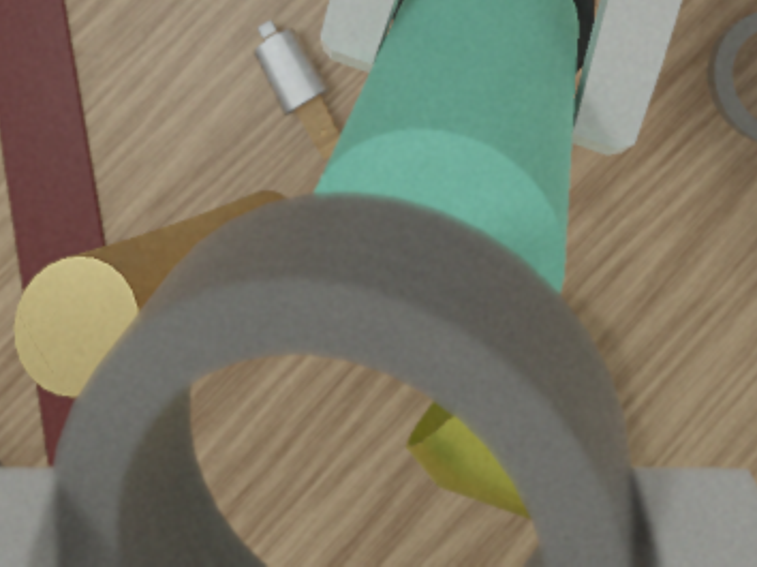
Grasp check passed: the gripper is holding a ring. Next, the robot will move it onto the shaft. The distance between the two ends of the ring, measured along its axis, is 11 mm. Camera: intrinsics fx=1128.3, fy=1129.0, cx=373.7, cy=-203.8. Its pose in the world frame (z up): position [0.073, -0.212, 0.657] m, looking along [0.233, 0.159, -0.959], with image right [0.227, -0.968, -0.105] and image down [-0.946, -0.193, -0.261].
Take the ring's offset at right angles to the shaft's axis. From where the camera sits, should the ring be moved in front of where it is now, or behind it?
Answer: behind
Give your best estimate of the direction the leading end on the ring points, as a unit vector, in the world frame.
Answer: [0.36, -0.04, -0.93]
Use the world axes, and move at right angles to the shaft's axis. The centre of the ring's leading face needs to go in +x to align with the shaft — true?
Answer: no
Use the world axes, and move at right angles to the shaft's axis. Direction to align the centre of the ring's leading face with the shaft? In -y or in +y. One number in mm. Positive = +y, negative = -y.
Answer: -0.8
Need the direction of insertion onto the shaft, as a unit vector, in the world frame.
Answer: [0.45, 0.00, -0.89]
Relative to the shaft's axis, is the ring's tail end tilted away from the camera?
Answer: no
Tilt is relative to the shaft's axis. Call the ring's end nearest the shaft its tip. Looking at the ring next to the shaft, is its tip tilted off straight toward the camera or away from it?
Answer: Its tip is tilted off away from the camera.
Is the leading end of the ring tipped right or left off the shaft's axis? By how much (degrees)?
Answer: 2° right
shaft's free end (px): (428, 263)
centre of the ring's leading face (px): (368, 437)
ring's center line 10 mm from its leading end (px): (329, 552)
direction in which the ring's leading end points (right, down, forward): [0.22, -0.09, 0.97]
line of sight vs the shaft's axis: 35°
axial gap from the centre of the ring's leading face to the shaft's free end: 26.8 mm
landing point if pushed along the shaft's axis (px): (430, 209)
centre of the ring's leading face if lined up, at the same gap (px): (367, 506)
